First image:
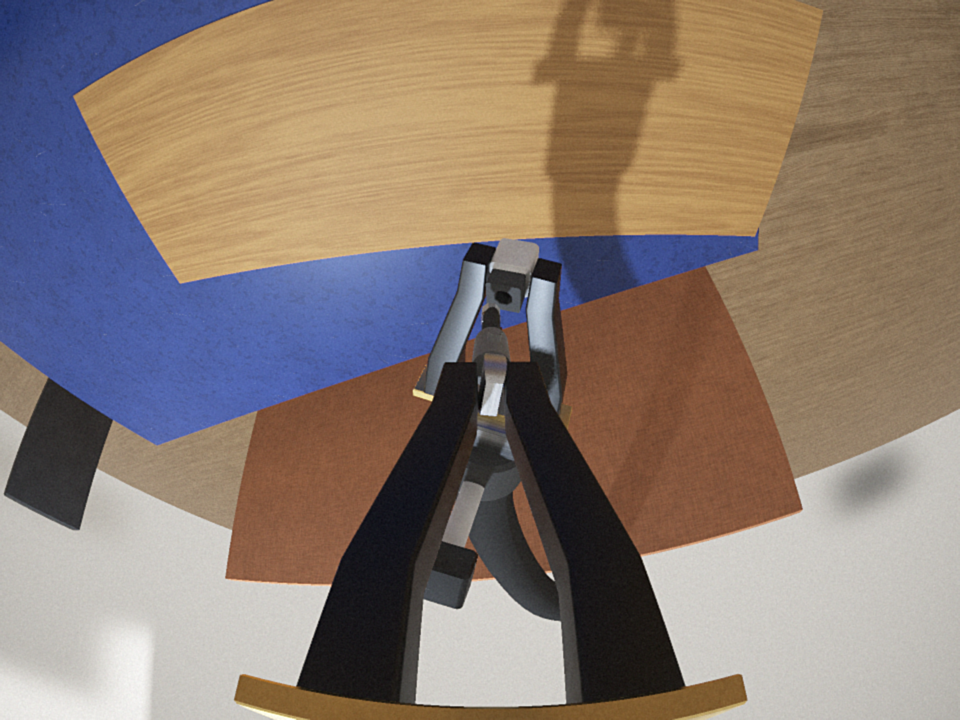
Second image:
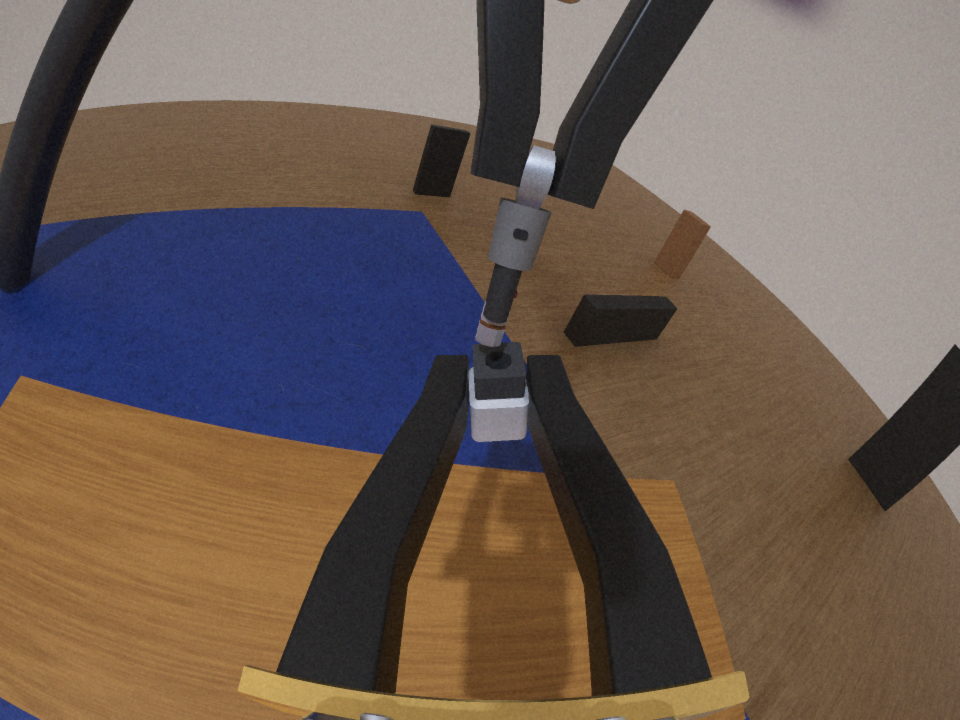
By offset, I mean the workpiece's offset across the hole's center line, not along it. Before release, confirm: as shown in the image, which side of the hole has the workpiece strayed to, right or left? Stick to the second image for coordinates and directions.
Left
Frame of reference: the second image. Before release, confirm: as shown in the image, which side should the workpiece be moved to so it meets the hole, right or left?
Right
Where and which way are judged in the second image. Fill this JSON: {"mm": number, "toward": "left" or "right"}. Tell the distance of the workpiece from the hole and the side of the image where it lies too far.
{"mm": 3, "toward": "left"}
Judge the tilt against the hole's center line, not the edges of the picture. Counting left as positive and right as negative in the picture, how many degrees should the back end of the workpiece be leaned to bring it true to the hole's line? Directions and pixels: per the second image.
15°
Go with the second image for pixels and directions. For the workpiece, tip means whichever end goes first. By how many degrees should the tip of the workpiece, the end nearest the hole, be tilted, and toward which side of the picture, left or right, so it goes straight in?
15° to the right
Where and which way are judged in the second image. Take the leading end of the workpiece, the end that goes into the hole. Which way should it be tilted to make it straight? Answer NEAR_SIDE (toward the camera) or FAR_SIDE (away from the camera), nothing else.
FAR_SIDE
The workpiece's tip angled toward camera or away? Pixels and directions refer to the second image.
toward
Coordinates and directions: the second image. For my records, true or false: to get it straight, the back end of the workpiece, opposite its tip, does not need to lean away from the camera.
True
